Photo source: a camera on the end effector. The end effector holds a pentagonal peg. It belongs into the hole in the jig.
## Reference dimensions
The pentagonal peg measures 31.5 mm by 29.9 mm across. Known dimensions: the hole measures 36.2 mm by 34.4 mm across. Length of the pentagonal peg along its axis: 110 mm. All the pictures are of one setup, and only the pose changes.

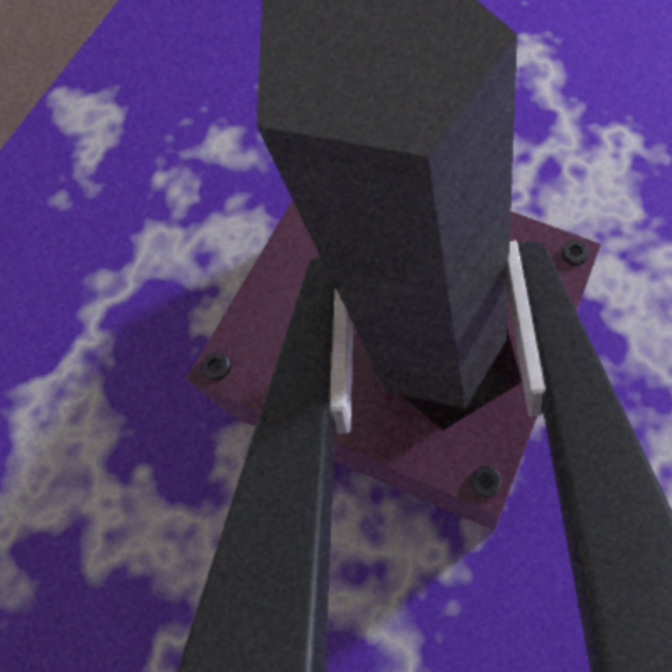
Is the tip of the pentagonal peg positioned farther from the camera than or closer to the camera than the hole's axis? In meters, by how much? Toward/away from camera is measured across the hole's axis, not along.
Farther, 0.0014 m
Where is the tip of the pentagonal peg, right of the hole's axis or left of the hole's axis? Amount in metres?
Left, 0.0025 m
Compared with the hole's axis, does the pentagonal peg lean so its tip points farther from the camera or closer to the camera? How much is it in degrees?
Closer, 1°
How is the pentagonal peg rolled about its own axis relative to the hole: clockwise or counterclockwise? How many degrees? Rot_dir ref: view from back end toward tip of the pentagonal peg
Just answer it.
Counterclockwise, 28°
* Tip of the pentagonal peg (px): (439, 346)

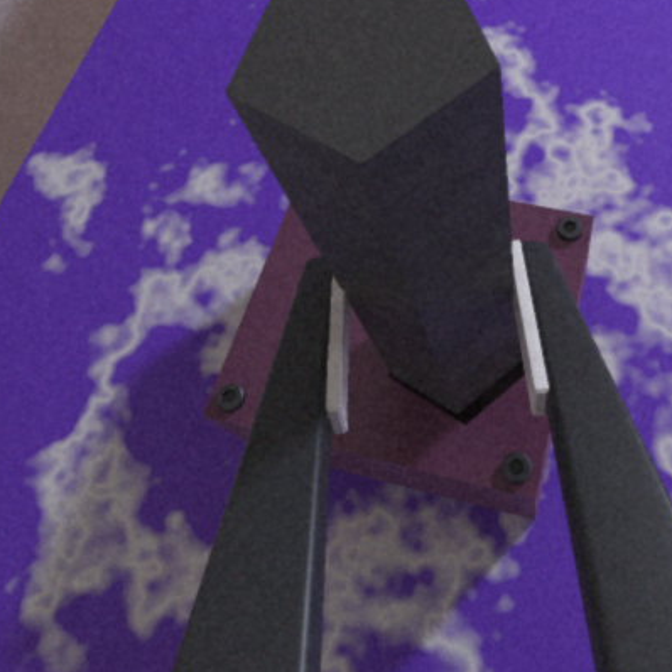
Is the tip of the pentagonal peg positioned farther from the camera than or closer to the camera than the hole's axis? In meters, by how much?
Farther, 0.0005 m
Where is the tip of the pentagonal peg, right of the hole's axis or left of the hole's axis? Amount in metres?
Left, 0.0017 m
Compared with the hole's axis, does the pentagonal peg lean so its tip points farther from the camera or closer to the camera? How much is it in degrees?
0°
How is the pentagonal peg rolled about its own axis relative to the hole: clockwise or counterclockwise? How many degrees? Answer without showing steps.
0°
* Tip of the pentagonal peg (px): (453, 347)

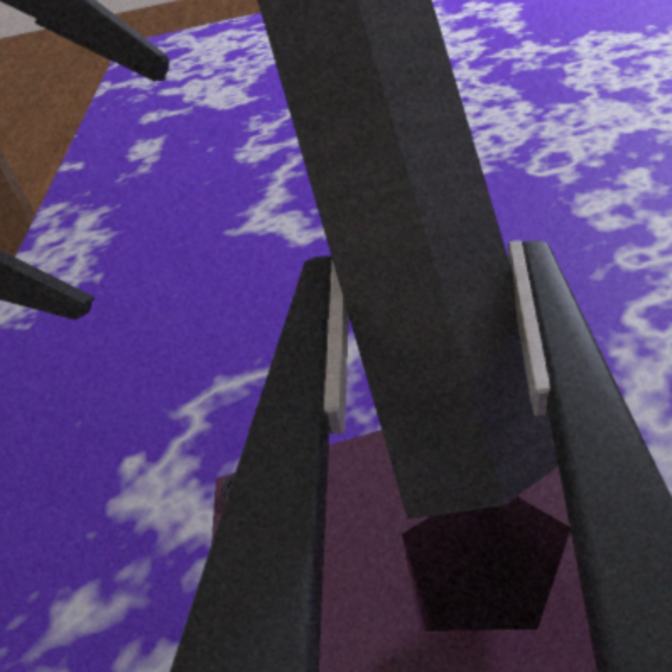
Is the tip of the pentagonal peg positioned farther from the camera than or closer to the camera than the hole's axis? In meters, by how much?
Farther, 0.0003 m
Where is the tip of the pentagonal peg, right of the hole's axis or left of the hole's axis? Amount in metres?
Right, 0.0033 m
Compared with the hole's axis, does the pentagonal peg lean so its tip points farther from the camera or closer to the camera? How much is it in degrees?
Closer, 34°
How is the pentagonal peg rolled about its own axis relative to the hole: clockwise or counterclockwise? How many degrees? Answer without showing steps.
Clockwise, 12°
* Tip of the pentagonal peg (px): (483, 482)

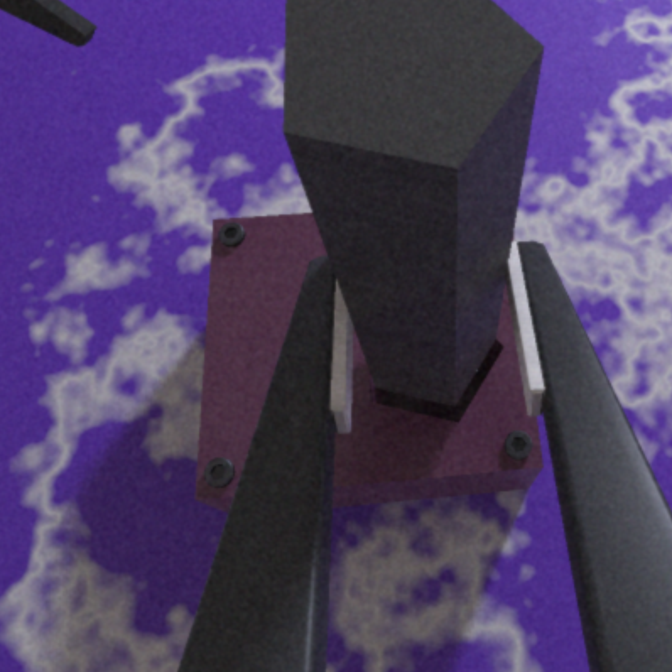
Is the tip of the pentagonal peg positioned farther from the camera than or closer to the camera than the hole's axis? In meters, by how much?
0.0000 m
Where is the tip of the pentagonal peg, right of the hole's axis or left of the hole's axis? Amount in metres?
0.0000 m
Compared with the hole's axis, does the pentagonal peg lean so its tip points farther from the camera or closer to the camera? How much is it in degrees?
0°
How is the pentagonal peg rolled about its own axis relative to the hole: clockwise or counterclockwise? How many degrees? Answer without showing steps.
0°
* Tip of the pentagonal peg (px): (429, 344)

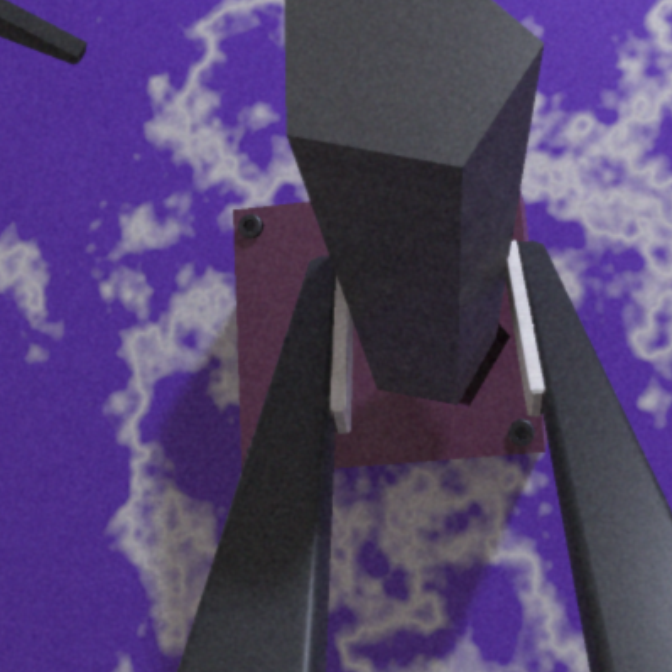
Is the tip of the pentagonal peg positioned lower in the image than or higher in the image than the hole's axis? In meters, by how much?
Lower, 0.0005 m
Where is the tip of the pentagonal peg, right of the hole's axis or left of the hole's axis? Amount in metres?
Right, 0.0002 m
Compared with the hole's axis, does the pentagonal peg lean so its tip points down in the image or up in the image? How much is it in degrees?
Down, 17°
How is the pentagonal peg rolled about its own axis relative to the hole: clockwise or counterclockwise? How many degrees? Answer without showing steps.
Counterclockwise, 3°
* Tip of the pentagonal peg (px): (429, 344)

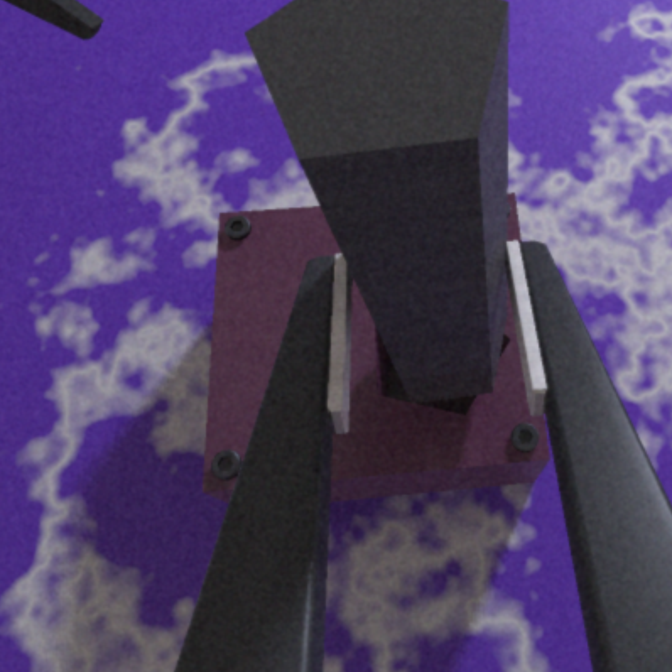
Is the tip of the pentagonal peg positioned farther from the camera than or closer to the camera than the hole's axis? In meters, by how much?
Closer, 0.0019 m
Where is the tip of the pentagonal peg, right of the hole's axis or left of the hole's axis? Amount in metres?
Right, 0.0025 m
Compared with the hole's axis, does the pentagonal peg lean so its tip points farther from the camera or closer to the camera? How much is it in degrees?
Closer, 1°
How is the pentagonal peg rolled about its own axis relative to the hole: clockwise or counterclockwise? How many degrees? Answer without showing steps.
Counterclockwise, 20°
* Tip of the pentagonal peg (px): (446, 344)

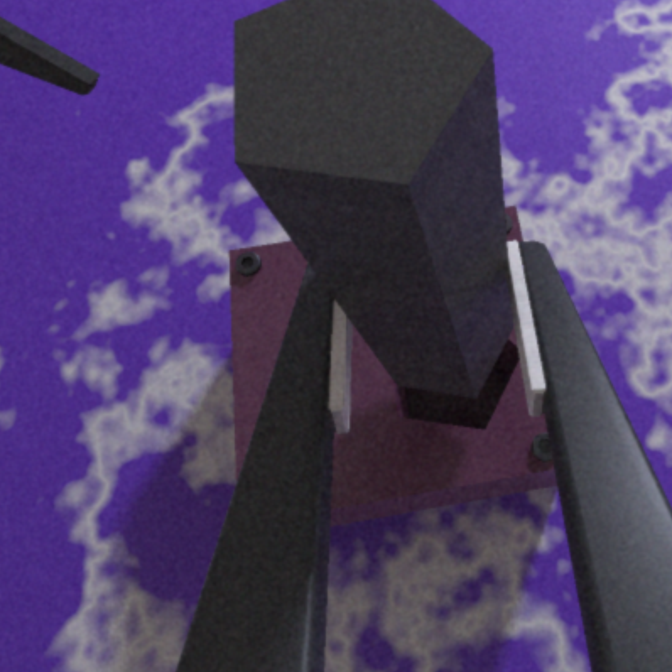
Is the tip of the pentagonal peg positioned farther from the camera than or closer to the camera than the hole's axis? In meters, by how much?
Farther, 0.0029 m
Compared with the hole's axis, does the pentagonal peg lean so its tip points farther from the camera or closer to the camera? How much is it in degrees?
0°
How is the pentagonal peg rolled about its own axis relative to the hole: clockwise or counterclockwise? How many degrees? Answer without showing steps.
Clockwise, 2°
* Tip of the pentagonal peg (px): (447, 338)

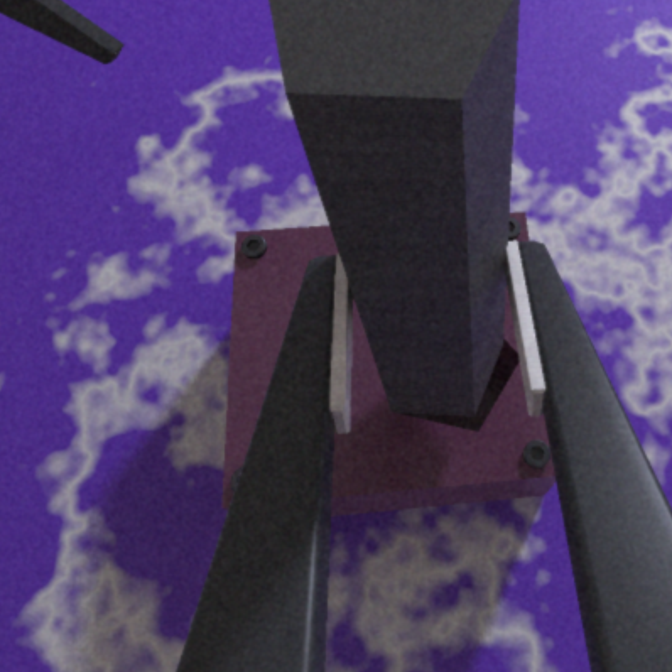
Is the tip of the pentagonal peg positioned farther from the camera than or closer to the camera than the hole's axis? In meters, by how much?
Closer, 0.0028 m
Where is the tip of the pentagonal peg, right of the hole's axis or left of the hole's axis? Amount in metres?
Left, 0.0029 m
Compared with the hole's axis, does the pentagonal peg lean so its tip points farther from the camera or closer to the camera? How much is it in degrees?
Closer, 6°
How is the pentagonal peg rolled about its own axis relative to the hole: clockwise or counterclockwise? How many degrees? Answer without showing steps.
Counterclockwise, 10°
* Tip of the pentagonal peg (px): (437, 360)
